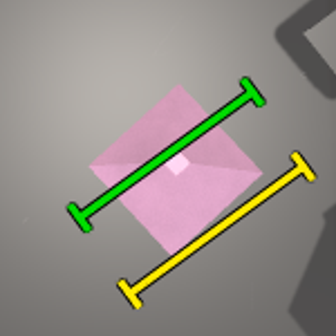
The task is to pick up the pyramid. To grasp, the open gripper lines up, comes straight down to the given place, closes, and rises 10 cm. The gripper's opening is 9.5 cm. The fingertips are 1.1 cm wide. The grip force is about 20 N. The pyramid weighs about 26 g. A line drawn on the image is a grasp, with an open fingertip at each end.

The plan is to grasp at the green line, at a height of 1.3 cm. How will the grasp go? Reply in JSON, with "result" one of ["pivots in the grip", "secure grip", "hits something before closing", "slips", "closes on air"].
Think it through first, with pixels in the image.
Open fingertips: (79, 217) and (252, 92)
Way in: clear.
The fingers overlap it by 1.0 cm from their tips.
They meet a corner or a slope.
That's too steep for friction to hold.
Answer: {"result": "slips"}
